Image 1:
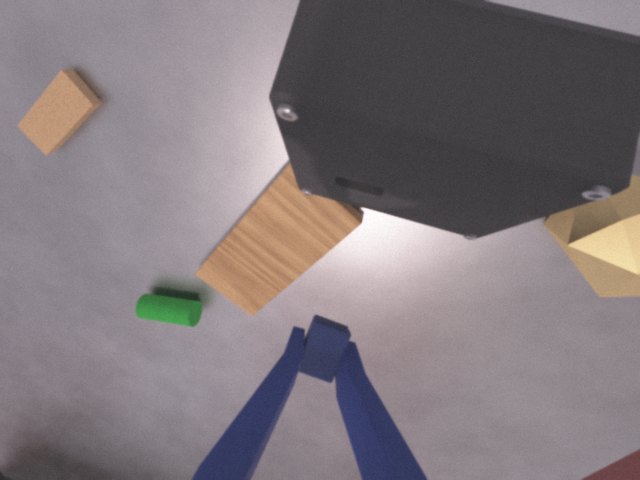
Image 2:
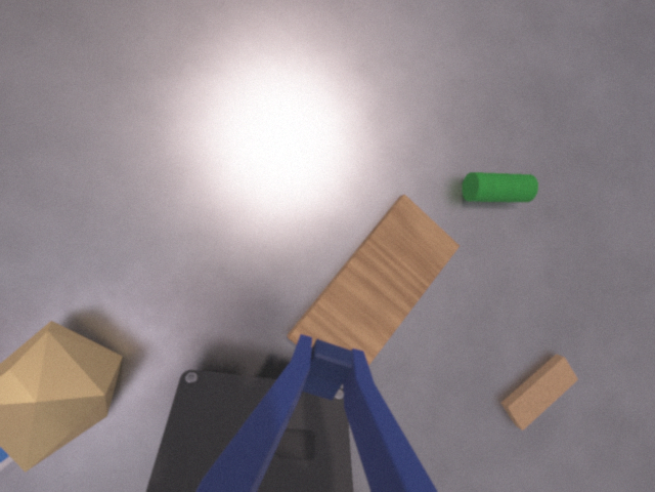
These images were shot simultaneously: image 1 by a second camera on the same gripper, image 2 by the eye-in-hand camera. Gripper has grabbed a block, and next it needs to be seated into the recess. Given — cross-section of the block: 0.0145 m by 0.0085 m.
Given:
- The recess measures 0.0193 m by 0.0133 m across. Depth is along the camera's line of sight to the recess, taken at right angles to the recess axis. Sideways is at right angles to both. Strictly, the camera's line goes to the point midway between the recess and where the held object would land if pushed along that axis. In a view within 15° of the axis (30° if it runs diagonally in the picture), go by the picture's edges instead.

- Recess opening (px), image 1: [358, 188]
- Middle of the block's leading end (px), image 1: [333, 322]
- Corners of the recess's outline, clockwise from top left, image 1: [334, 176], [384, 189], [379, 198], [334, 186]
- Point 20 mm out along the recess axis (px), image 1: [344, 237]
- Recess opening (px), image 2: [296, 442]
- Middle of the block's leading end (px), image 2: [314, 387]
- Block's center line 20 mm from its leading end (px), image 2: [334, 352]
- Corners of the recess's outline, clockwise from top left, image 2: [277, 426], [315, 429], [315, 459], [274, 456]
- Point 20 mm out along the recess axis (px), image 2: [306, 425]
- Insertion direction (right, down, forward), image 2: [-0.28, 0.73, 0.62]
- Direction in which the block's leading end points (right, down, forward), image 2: [-0.37, 0.80, 0.48]
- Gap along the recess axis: 52 mm
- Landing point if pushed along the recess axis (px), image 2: [286, 440]
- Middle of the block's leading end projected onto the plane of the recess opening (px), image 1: [369, 191]
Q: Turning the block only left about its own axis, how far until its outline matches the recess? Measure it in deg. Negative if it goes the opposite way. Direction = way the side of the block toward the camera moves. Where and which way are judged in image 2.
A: -8
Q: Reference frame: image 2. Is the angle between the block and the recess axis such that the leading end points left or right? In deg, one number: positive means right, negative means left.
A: -1
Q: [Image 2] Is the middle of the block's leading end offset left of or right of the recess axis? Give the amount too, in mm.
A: Left, 4 mm
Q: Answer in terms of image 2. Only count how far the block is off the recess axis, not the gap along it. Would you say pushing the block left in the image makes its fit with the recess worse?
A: Yes
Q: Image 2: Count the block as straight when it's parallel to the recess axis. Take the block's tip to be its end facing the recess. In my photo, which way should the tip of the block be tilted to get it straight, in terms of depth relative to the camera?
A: Away from the camera
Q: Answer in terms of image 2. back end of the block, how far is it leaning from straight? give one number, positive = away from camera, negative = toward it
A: +11°
